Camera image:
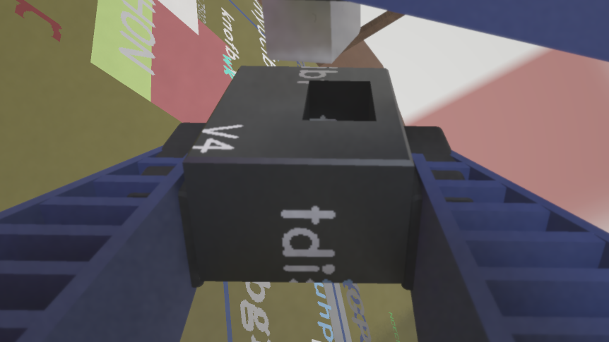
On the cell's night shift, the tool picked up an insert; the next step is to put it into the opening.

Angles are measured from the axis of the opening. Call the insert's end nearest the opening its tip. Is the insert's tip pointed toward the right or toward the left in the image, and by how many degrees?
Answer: Toward the right, 2°
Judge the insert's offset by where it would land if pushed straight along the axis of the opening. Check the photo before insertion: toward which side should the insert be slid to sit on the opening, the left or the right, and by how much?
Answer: The right, 3.6 mm
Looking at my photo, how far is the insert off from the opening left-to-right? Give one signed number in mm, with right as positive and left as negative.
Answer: -3.6 mm
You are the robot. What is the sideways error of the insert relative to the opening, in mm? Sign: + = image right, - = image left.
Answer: -3.6 mm
